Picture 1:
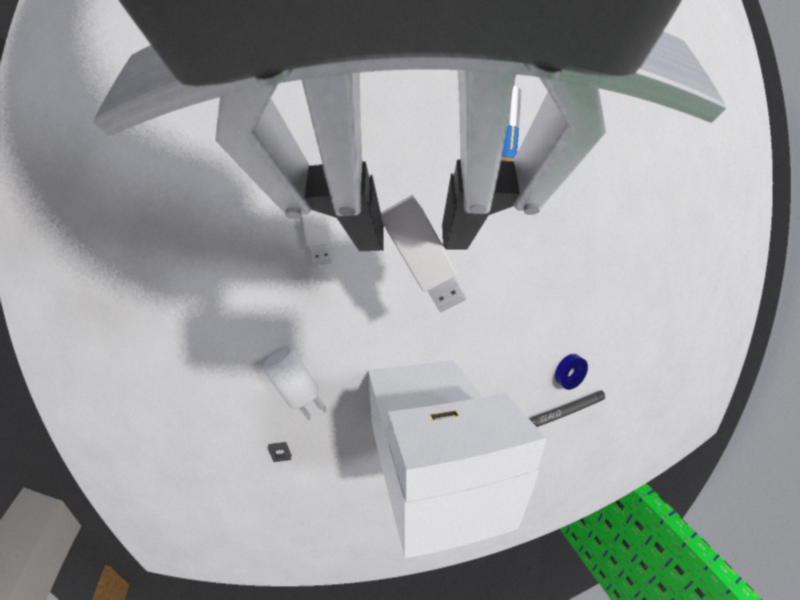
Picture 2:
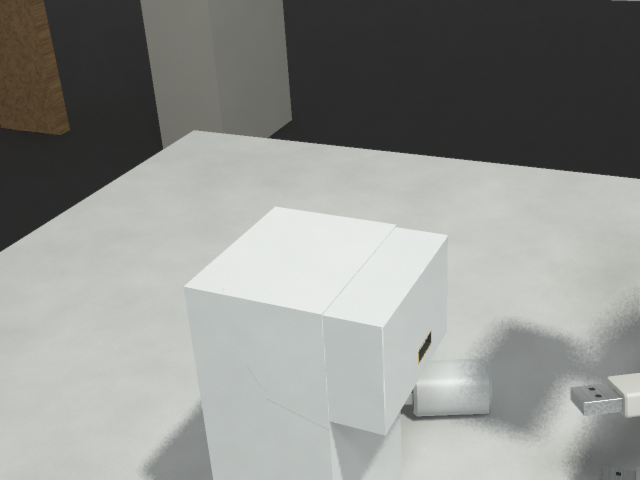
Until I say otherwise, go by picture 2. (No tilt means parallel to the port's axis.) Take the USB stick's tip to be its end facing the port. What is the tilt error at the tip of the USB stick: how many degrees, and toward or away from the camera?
24° toward the camera
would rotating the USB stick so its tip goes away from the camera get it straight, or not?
yes
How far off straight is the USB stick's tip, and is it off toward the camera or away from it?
24°, toward the camera
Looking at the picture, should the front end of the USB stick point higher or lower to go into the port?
higher
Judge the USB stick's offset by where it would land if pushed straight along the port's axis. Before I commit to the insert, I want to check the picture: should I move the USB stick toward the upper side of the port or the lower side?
Move it toward the upper side in the picture.
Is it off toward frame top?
No
